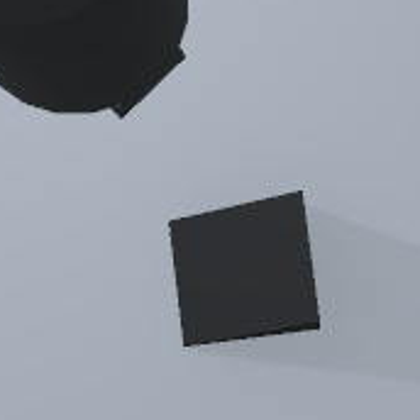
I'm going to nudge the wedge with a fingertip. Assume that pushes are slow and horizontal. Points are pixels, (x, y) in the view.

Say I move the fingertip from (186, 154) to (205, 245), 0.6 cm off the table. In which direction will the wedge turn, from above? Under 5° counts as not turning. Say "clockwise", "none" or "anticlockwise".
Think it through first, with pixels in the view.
In the view, it goes mostly down.
The center of mass is at (261, 269).
The push's line passes left of the center of mass.
Pushing down, left of the center of mass, turns it counterclockwise.
Answer: anticlockwise
